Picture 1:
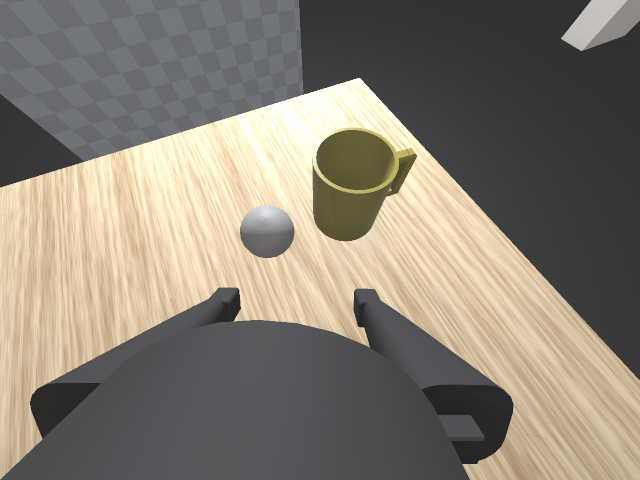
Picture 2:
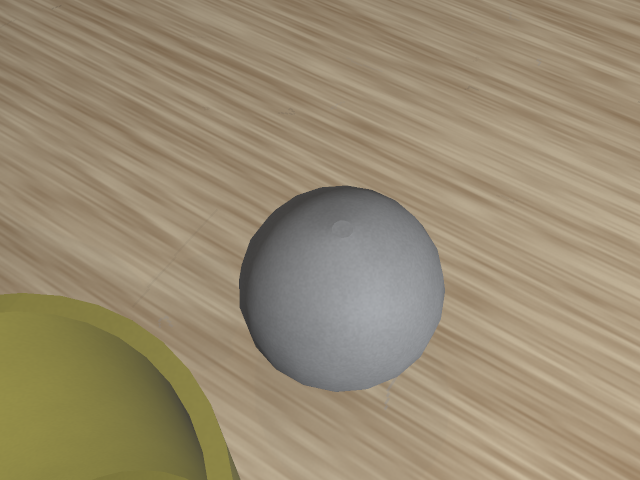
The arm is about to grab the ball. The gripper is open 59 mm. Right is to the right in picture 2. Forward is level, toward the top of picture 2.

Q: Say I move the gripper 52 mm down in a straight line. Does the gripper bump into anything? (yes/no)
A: no
